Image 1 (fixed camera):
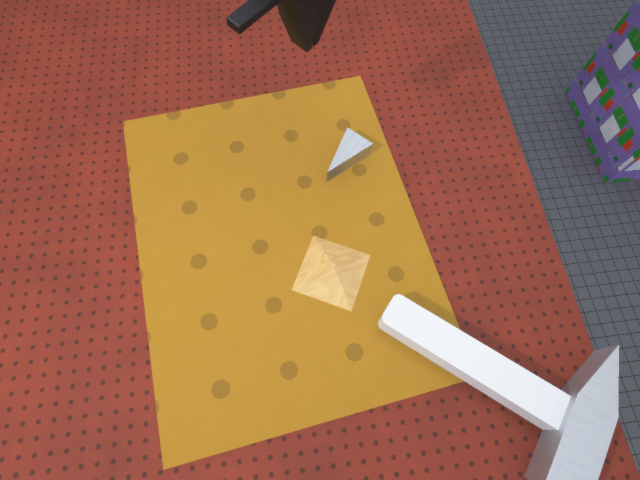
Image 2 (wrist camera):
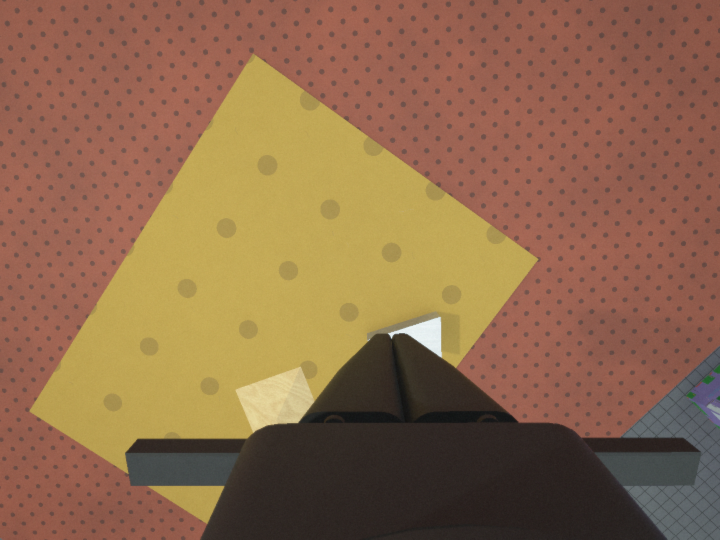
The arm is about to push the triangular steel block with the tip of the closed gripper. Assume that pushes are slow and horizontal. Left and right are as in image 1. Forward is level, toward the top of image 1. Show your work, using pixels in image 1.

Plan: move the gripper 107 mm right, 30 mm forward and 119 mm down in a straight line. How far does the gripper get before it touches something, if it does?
Path of the gripper's tip: (304, 41) to (414, 119)
Height above the table: 143 mm to 24 mm
Nothing is in the way.
Answer: All the way
